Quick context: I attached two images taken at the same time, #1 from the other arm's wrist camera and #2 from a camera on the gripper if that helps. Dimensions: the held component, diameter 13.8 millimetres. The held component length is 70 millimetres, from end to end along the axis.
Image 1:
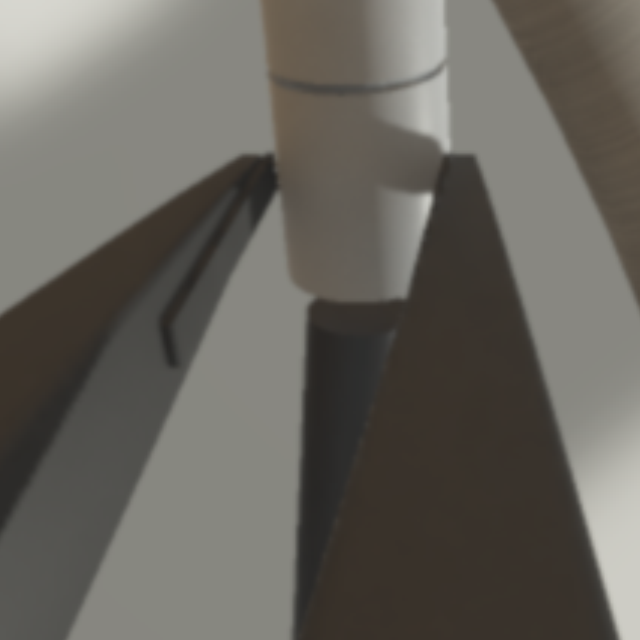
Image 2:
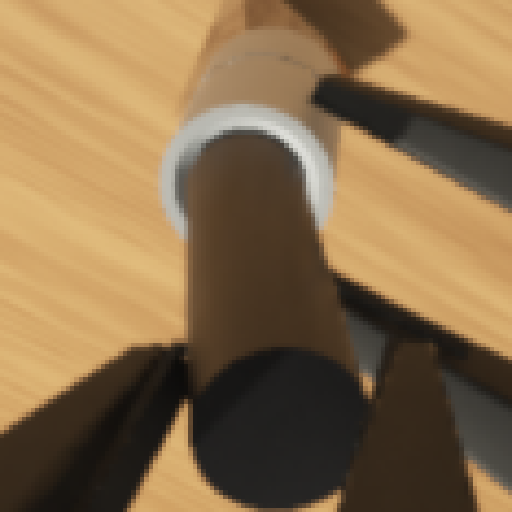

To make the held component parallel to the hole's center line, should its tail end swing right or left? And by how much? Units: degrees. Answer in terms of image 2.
left, 6.3°
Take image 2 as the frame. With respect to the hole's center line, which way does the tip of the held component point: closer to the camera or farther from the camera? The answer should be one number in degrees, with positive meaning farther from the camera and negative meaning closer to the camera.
4.8
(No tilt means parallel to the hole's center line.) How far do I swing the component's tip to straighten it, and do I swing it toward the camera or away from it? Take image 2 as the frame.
4.8°, toward the camera
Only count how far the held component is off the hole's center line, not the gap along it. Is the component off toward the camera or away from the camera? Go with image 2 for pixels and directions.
toward the camera
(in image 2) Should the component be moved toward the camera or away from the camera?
away from the camera
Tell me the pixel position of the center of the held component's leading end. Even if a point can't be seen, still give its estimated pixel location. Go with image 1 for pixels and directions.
(360, 311)
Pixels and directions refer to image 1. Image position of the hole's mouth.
(371, 260)
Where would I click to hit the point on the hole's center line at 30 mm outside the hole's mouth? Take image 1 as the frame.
(385, 453)
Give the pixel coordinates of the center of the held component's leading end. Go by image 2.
(245, 190)
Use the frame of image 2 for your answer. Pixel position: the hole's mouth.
(247, 186)
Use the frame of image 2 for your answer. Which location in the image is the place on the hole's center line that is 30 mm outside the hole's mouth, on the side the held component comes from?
(221, 274)
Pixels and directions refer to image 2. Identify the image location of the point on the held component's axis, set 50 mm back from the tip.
(268, 338)
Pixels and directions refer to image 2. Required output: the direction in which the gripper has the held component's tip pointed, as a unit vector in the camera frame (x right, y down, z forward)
[-0.25, -0.30, 0.92]
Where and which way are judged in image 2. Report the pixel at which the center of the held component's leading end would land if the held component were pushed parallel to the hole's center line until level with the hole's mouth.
(251, 171)
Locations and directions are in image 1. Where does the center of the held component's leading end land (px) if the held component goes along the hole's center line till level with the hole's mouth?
(356, 258)
